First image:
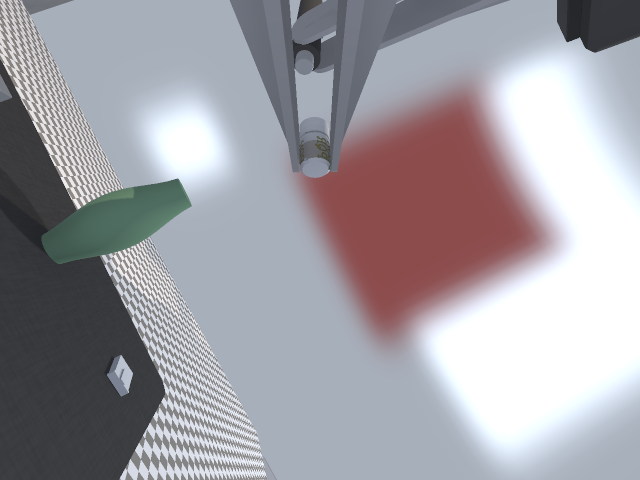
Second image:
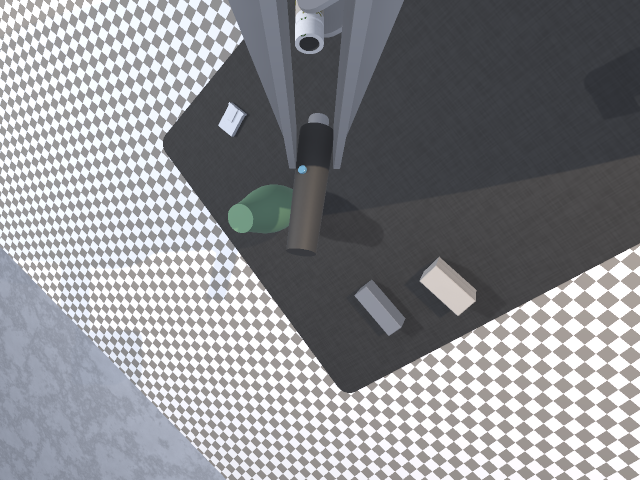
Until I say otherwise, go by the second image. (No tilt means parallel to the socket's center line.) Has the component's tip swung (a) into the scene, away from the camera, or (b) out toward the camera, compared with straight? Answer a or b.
a
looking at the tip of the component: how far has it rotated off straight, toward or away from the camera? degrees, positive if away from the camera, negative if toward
+2°
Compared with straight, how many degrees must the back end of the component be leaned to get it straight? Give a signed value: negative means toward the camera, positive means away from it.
+2°
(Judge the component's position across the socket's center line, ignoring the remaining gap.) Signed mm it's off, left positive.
-4.7 mm
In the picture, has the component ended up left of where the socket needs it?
No
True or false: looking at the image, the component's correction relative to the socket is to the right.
False
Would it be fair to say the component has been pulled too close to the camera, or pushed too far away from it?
pushed
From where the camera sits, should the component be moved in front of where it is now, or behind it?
in front
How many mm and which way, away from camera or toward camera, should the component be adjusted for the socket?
2.0 mm toward the camera.
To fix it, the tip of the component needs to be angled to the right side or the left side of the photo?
It needs to be angled to the left side.
